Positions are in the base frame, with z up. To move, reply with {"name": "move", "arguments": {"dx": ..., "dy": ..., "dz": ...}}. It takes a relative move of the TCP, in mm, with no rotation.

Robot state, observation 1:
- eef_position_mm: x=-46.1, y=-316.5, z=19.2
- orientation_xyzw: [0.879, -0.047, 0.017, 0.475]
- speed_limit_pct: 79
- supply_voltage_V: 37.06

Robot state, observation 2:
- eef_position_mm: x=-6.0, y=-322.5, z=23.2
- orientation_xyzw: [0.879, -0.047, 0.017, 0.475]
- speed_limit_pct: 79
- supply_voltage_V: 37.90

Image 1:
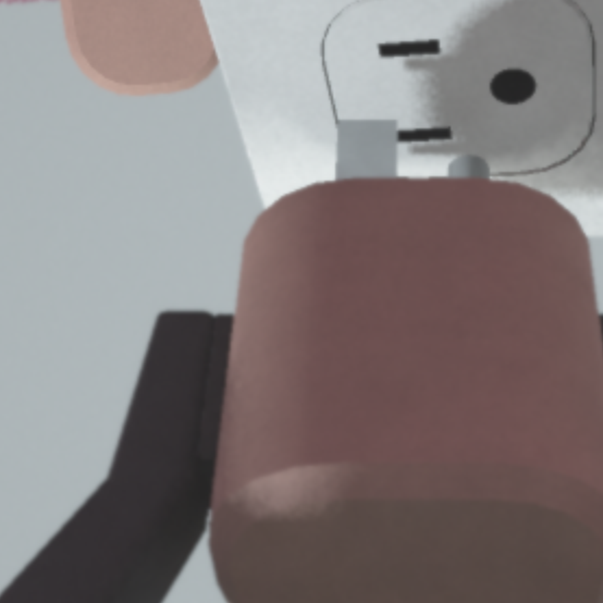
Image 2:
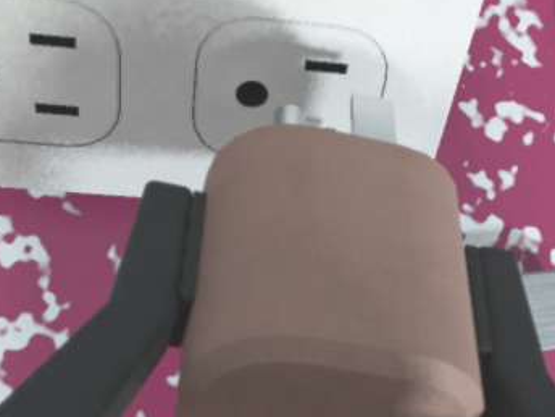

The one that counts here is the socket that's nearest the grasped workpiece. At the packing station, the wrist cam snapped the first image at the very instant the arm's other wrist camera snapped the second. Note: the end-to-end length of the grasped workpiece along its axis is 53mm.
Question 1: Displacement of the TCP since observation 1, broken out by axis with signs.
x=40.1, y=-6.0, z=4.0
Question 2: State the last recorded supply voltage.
37.90 V
